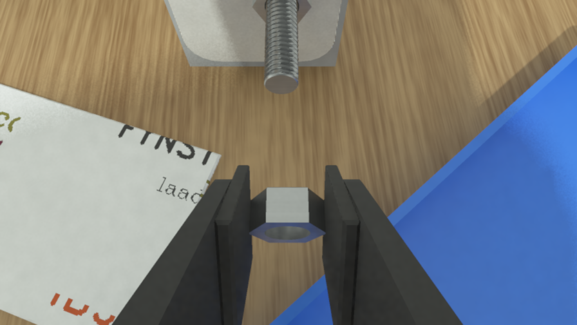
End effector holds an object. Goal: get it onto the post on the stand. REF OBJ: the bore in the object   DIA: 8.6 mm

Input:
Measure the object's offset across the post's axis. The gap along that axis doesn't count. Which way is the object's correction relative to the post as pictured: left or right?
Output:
Left
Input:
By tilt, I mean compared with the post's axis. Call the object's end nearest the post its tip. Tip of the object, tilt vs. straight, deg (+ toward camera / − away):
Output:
-5°
